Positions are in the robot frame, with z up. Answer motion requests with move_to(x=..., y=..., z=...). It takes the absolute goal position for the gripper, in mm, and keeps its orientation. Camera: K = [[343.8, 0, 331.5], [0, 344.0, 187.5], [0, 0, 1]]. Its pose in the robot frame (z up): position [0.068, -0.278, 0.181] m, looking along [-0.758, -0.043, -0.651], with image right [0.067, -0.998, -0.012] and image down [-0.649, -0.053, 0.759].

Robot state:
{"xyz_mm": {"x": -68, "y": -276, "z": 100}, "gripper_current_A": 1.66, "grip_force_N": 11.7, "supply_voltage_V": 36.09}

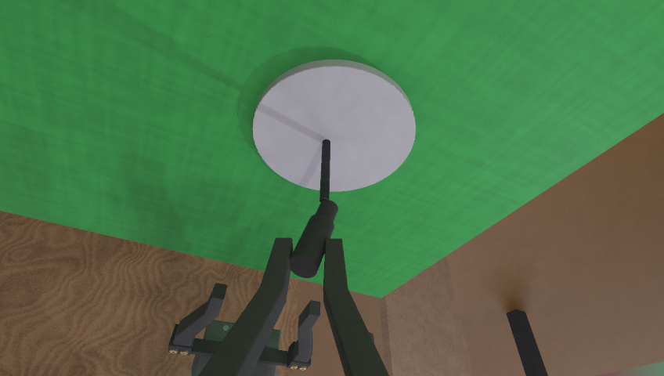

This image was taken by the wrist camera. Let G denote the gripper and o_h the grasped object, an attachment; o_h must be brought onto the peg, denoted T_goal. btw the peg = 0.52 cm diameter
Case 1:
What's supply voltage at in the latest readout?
36.09 V
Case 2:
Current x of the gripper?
-68 mm
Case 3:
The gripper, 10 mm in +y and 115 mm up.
move_to(x=-68, y=-266, z=215)
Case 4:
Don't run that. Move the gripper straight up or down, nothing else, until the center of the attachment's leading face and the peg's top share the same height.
move_to(x=-68, y=-276, z=97)
